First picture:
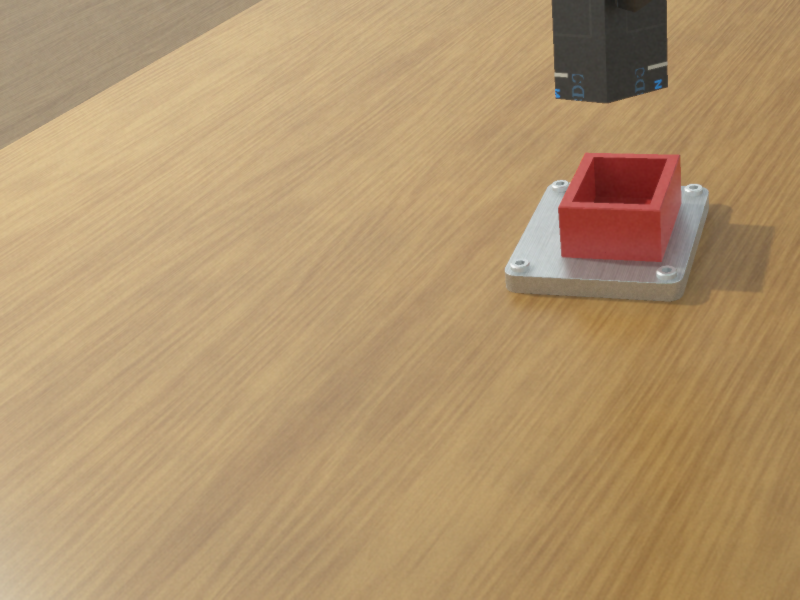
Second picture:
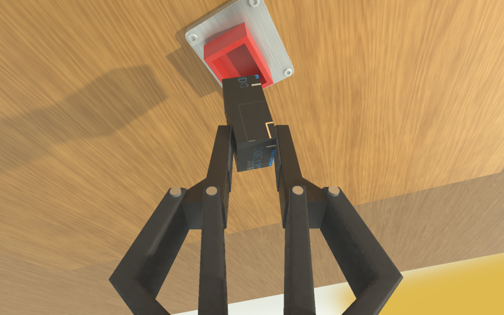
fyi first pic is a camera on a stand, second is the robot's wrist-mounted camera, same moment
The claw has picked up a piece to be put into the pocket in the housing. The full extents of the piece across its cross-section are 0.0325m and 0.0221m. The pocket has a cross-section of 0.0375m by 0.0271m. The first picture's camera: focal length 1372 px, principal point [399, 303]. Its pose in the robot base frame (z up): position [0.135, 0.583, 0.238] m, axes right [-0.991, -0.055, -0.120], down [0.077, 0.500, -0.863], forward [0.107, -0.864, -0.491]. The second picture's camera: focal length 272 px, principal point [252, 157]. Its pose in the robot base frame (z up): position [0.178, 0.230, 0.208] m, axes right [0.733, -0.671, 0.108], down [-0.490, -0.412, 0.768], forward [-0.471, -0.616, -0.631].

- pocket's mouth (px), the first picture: [620, 179]
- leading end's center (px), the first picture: [611, 93]
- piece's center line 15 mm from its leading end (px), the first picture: [610, 48]
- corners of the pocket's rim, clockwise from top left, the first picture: [593, 157], [667, 158], [650, 204], [571, 201]
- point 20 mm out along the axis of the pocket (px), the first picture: [618, 127]
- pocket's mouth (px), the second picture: [240, 72]
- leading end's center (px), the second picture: [240, 95]
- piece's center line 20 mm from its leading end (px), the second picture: [246, 119]
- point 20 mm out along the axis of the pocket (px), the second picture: [242, 88]
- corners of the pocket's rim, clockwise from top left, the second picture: [211, 61], [244, 43], [267, 82], [237, 97]
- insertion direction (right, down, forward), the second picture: [-0.11, -0.77, 0.63]
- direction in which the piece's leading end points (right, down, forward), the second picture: [-0.22, -0.85, 0.48]
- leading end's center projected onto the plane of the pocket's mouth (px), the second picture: [236, 65]
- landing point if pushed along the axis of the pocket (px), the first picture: [616, 188]
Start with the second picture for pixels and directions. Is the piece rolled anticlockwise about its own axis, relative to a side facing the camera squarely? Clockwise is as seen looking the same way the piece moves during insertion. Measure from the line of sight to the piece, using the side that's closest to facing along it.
no
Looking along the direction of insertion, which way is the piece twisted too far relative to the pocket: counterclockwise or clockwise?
clockwise
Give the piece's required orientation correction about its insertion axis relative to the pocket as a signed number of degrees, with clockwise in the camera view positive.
-28°
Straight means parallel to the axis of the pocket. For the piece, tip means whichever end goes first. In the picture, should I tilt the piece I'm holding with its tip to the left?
No
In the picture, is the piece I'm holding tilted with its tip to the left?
Yes
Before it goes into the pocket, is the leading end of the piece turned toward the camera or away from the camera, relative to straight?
toward
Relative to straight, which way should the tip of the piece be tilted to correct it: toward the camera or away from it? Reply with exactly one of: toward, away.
away
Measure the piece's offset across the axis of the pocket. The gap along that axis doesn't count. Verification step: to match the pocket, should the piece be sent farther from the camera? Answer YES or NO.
YES
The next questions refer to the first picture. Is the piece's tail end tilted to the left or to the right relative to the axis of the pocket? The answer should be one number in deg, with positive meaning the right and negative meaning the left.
1
